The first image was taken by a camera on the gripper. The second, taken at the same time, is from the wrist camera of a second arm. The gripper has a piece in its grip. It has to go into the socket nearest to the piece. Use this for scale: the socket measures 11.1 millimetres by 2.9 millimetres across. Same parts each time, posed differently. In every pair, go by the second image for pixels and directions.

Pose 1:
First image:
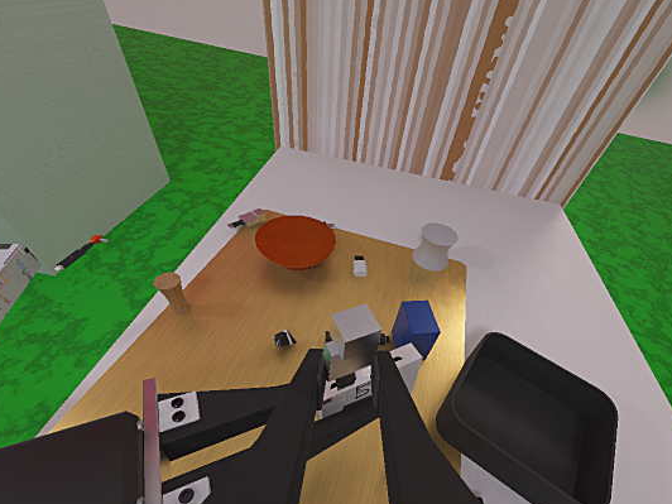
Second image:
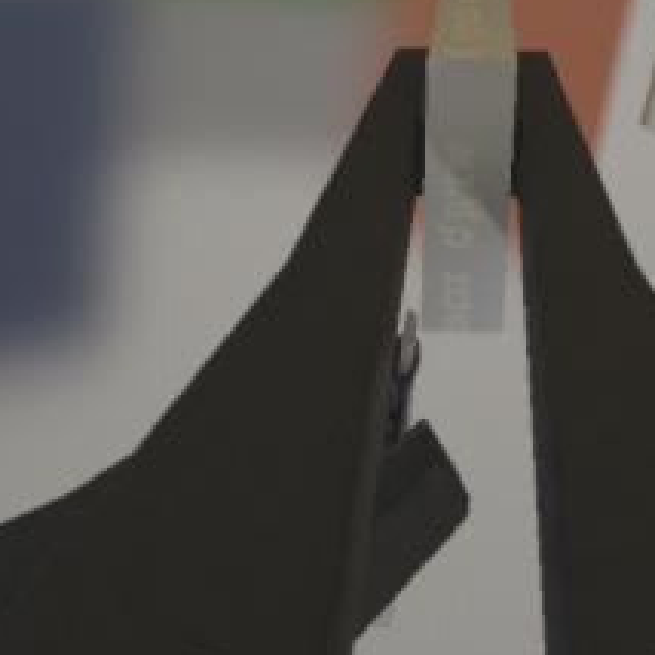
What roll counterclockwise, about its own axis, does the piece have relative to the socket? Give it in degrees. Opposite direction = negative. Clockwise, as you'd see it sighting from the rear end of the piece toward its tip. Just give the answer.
-1
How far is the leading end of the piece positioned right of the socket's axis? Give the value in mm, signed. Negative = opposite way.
-8.1

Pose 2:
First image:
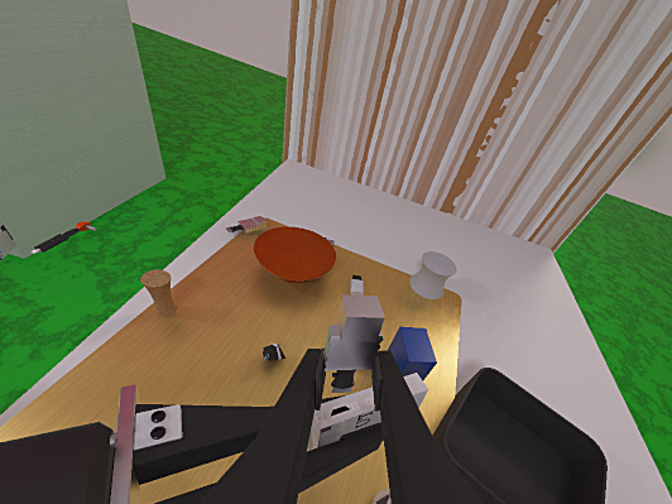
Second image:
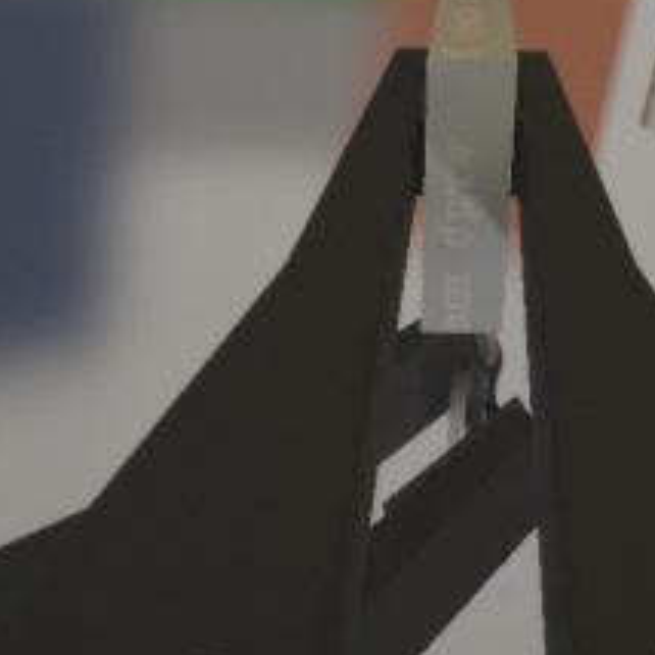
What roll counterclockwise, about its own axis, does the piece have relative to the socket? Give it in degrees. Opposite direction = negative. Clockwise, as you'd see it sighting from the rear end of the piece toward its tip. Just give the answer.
-15
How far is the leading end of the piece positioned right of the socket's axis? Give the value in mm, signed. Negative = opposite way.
+4.7
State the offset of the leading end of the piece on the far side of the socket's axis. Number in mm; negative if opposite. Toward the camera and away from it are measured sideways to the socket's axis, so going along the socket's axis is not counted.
+1.4
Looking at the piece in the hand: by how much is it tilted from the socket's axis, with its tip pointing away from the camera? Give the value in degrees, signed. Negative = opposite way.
-1

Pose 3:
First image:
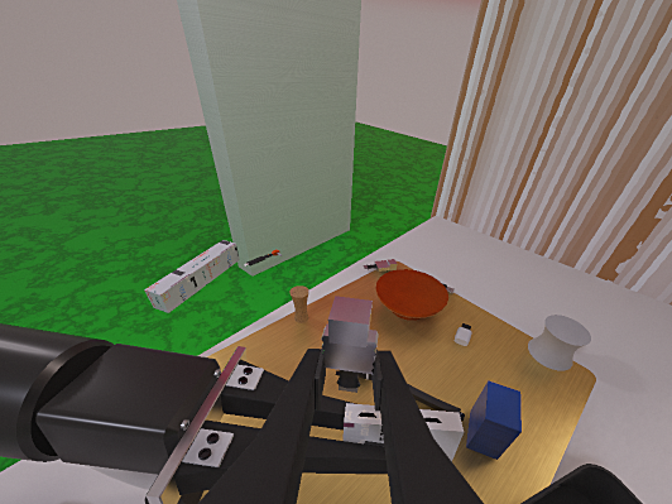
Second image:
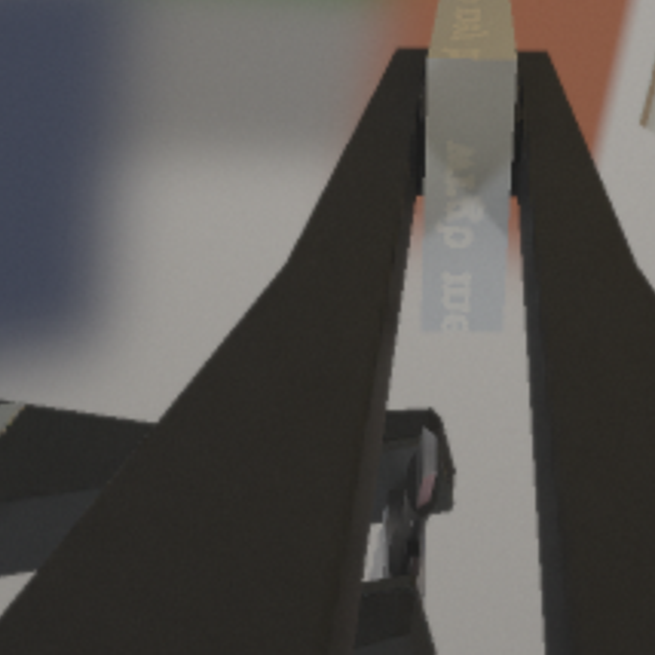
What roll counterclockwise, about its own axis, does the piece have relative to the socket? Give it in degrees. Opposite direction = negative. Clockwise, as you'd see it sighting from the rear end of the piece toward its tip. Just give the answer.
-4
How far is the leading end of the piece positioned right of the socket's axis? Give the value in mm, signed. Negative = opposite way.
-4.2
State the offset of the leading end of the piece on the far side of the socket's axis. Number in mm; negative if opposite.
-10.8
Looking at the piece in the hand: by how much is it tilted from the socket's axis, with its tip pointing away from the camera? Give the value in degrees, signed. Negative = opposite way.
0

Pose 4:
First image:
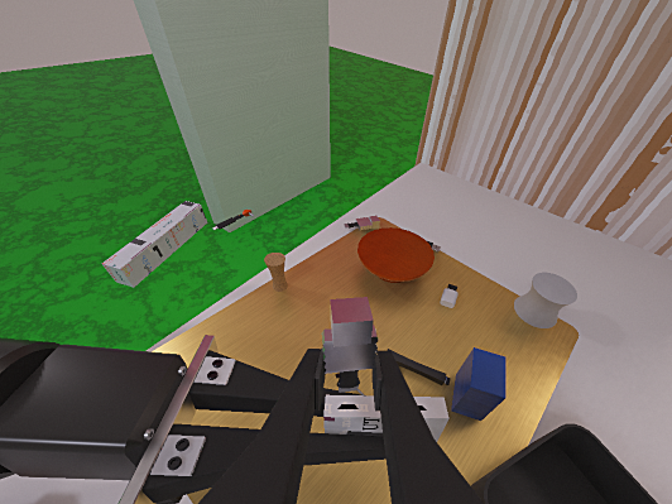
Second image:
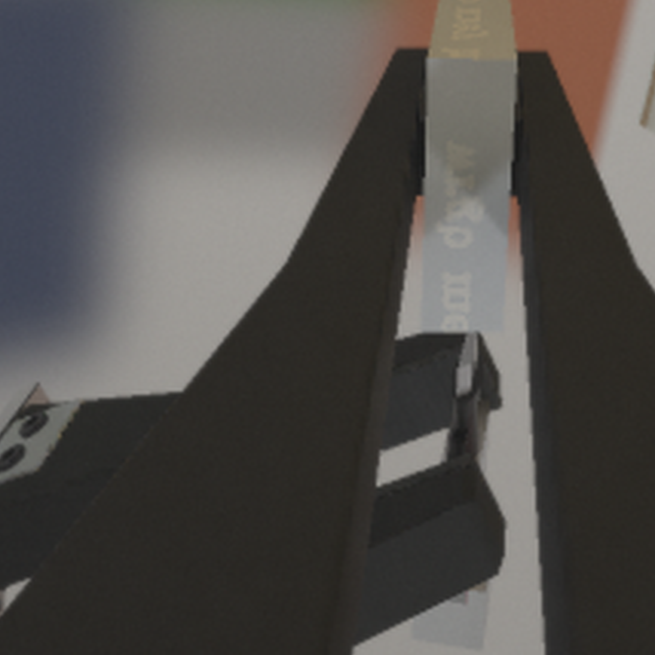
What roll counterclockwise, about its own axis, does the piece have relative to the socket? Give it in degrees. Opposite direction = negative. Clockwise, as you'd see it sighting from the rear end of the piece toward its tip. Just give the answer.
+9
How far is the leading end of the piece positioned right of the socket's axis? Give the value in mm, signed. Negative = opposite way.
+1.8
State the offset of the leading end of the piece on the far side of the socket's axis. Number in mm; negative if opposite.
-0.3
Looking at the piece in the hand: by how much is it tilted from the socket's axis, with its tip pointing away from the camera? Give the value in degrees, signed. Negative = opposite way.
0

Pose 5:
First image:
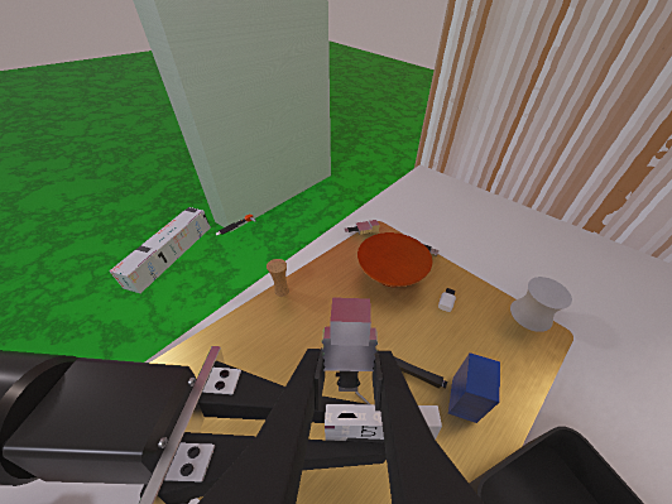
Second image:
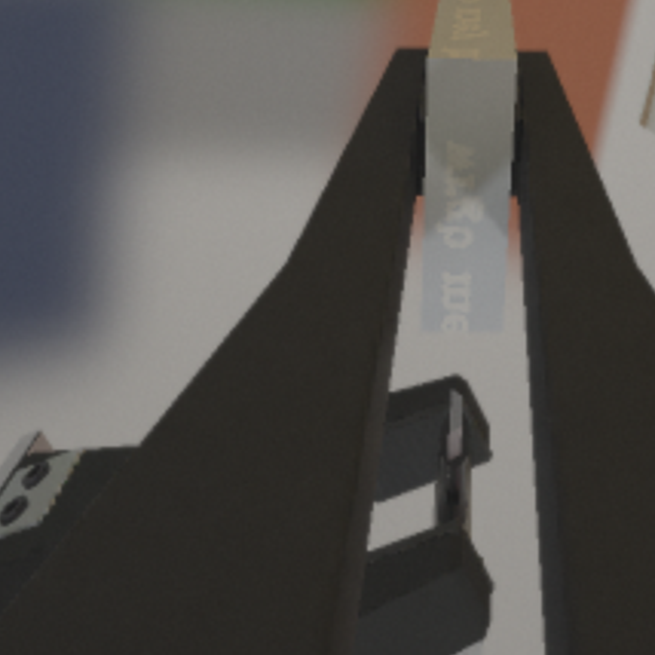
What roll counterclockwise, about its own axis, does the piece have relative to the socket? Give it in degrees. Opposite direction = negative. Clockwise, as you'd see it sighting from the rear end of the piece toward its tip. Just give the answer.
0
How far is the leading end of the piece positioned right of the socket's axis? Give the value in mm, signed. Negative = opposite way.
0.0
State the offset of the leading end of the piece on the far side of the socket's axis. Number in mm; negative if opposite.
0.0
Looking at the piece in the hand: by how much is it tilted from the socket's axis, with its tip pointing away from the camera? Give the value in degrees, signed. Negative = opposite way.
0

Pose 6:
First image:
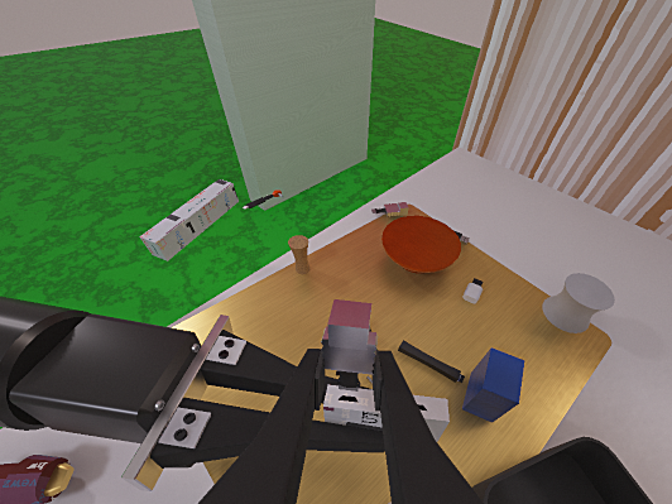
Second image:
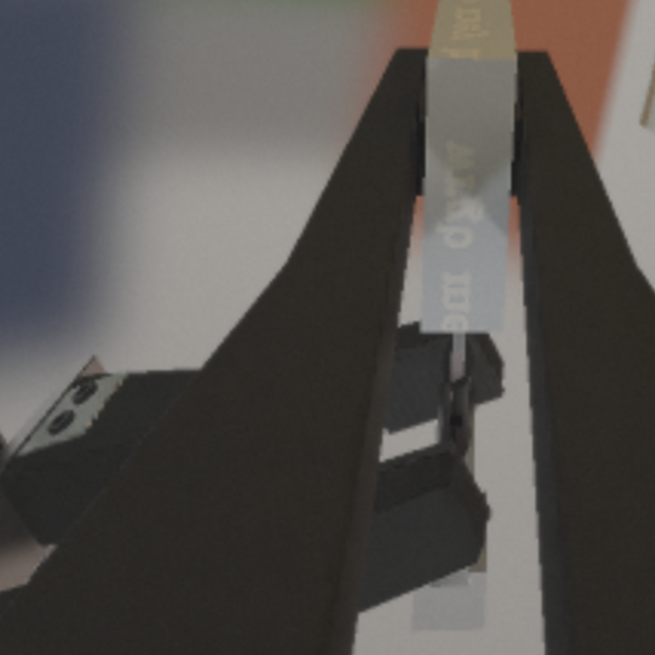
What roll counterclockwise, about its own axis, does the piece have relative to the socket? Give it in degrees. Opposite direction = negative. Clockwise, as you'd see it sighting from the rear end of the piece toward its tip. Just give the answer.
0
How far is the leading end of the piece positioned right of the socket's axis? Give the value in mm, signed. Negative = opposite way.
0.0
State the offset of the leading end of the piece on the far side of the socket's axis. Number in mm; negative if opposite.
-0.1
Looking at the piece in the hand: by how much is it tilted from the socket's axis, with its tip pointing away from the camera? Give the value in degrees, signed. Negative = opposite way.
0
